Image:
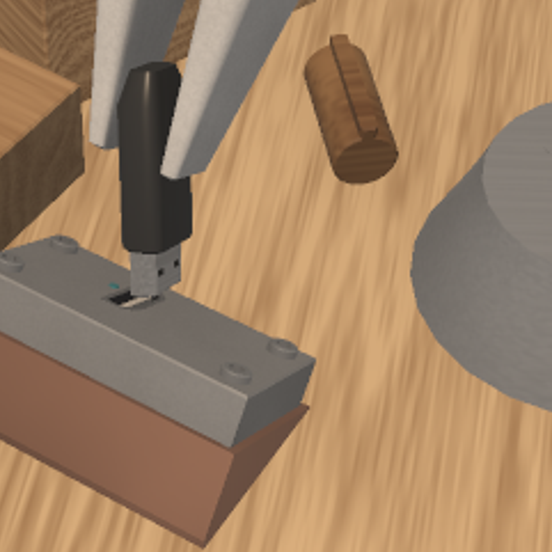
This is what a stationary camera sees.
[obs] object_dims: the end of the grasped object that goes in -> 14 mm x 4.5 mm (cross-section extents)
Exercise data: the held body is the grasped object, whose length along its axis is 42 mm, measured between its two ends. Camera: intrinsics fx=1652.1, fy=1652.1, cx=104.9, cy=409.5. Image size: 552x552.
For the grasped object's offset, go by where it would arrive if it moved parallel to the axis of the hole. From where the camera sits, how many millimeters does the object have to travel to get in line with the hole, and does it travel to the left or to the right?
3.5 mm, to the left
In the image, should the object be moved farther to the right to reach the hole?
No
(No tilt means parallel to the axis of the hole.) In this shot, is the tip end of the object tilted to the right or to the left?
It's tilted to the right.
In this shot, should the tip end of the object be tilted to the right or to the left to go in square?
It should be tilted to the left.
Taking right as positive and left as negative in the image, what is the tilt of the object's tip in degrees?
18°
